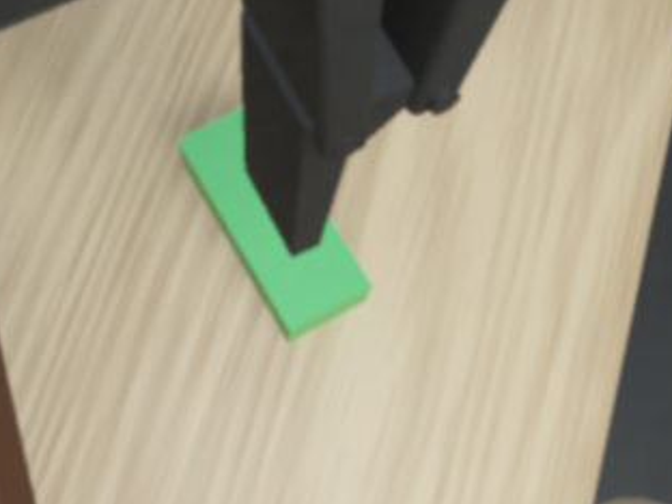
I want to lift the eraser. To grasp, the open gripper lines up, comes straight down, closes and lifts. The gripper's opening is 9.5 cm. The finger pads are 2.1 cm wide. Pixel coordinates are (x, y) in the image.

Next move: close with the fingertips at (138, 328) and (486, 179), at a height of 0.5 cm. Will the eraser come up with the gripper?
Yes.
